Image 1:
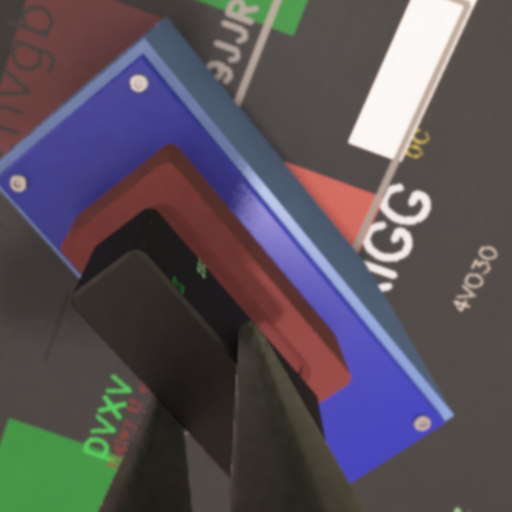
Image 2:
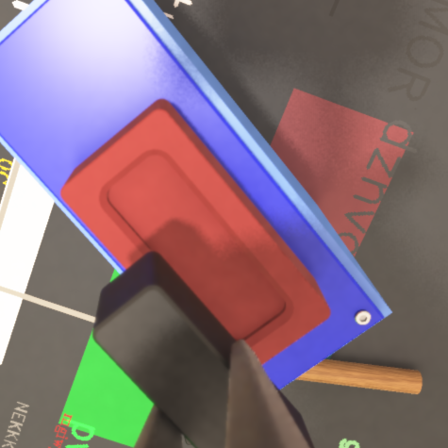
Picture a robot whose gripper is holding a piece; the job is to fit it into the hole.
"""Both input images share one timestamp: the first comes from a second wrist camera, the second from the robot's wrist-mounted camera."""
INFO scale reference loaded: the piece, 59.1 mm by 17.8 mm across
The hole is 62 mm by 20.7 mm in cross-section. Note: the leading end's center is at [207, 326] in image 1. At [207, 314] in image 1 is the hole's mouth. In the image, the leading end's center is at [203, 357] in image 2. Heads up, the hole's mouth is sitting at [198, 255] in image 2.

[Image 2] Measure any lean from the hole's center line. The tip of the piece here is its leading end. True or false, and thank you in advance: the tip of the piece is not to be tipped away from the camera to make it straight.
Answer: True
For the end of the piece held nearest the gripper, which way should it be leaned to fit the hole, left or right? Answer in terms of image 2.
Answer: left
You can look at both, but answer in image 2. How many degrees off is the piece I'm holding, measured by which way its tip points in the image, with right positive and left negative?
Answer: -3°
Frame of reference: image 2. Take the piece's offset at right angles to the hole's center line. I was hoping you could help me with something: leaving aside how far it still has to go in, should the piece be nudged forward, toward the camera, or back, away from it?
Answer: forward
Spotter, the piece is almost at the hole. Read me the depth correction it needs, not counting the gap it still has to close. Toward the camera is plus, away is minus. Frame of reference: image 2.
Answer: +13.6 mm
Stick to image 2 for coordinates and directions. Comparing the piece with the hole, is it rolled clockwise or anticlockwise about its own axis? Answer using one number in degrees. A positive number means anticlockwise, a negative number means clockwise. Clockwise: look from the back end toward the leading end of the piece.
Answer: 0
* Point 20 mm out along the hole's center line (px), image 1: [208, 351]
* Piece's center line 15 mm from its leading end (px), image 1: [204, 363]
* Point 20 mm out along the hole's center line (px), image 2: [200, 282]
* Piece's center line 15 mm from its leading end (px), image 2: [209, 388]
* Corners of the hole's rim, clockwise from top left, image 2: [100, 196], [156, 150], [292, 310], [236, 350]
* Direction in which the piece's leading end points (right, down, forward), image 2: [-0.02, -0.25, 0.97]
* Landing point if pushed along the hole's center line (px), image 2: [199, 298]
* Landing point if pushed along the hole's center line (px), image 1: [206, 267]
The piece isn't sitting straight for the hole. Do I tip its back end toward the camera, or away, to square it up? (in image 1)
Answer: Toward
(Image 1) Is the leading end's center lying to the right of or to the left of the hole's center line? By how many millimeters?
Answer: 0.2 mm left
